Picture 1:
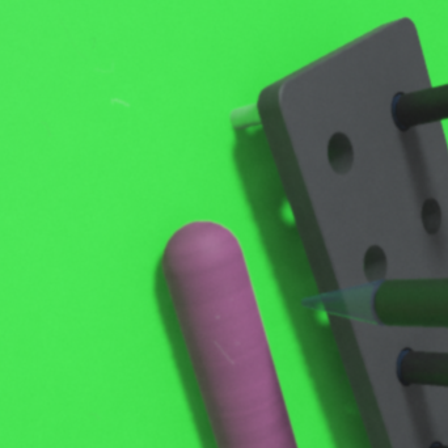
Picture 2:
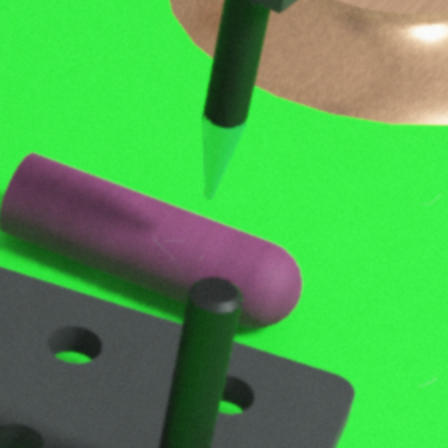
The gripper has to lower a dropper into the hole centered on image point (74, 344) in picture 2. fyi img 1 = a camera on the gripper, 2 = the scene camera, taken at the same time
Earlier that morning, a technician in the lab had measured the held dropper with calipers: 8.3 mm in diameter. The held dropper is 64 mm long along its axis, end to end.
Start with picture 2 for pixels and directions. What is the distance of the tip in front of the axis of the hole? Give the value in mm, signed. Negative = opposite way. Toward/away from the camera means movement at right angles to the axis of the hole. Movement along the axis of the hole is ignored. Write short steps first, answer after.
Picture 2: tip at [208, 197], hole at [74, 344]
Picture 1: tip at [304, 302], hole at [375, 265]
Let g be the gap along the axis, d the offset away from picture 2's camera, and s the offset to the right in picture 2
s ≈ 19.7 mm
In picture 2 it looks 31.1 mm out along the axis: 0.75 g + 0.66 d - 0.02 s = 31.1
In picture 1 it looks -13.7 mm out along the axis: 0.83 g - 0.43 d - 0.34 s = -13.7
Solving: g = 10.3 mm, d = 36.1 mm
=> -36.1
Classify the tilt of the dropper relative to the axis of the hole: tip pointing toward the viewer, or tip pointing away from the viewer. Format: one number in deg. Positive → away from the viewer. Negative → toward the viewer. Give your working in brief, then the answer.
If it were straight, the dropper would be seen about 53° from end-on
It's seen about 54° from end-on
Its tail end leans 54 - 53 = 1° away from the viewer, so its tip points toward the viewer
=> -1
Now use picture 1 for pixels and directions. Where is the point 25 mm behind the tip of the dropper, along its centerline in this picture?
[419, 302]
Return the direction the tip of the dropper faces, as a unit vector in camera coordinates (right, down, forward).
[-0.60, 0.00, 0.80]
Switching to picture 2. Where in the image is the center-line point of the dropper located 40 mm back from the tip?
[245, 16]
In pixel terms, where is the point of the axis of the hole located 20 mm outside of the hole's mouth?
[87, 259]
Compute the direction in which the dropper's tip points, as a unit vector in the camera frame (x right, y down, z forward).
[-0.04, 0.72, 0.70]
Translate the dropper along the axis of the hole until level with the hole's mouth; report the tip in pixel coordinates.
[200, 239]
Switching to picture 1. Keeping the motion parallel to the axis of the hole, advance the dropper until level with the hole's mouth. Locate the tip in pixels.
[264, 302]
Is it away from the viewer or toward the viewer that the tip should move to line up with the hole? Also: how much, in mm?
away, 40.2 mm
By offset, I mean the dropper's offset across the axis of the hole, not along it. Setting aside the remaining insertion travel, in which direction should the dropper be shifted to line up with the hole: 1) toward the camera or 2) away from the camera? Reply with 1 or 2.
2
